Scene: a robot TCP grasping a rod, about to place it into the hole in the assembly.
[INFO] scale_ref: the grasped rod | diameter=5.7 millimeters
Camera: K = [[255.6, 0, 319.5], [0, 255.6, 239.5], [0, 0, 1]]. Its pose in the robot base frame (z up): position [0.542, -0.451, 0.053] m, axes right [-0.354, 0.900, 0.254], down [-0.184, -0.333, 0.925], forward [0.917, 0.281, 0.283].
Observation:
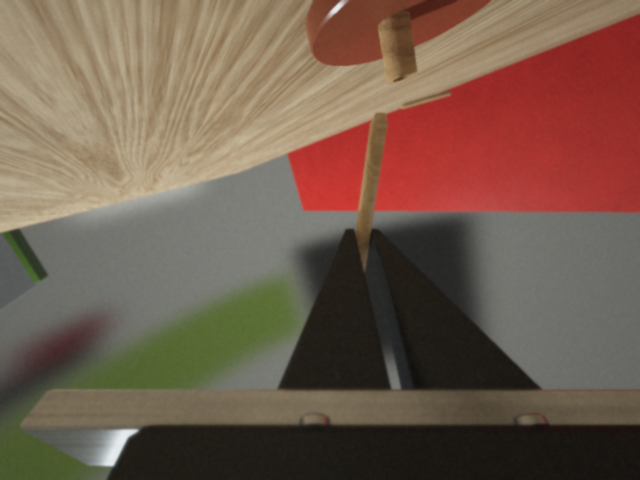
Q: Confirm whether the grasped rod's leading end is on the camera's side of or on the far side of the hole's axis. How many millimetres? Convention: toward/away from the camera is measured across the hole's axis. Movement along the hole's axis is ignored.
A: 4.5 mm to the camera's side
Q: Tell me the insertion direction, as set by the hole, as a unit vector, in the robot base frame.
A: [0.00, 0.00, -1.00]
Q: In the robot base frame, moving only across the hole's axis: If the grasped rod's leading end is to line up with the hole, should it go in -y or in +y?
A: +y
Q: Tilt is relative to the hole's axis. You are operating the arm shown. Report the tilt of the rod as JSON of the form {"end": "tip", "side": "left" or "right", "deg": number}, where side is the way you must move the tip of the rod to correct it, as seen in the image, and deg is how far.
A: {"end": "tip", "side": "left", "deg": 19}
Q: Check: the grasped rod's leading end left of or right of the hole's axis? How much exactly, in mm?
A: 8.3 mm left
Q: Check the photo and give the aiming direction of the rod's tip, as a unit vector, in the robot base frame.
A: [-0.13, 0.32, -0.94]
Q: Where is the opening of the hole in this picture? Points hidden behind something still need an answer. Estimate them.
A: (402, 78)
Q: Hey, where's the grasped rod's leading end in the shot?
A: (380, 113)
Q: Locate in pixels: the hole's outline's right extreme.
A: (411, 74)
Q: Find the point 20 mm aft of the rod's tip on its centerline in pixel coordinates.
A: (371, 174)
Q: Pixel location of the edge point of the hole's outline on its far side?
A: (401, 80)
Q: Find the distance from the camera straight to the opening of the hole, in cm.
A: 10.3 cm
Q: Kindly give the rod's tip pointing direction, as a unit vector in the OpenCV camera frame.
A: [0.09, -0.95, -0.29]
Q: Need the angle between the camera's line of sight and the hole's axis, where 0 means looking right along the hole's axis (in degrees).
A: 80
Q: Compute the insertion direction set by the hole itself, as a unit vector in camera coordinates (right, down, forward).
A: [-0.25, -0.92, -0.28]
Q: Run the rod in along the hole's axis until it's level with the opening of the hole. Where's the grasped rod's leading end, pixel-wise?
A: (375, 84)
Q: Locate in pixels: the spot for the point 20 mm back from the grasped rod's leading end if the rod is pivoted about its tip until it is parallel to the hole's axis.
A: (391, 173)
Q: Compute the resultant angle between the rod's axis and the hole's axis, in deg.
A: 20
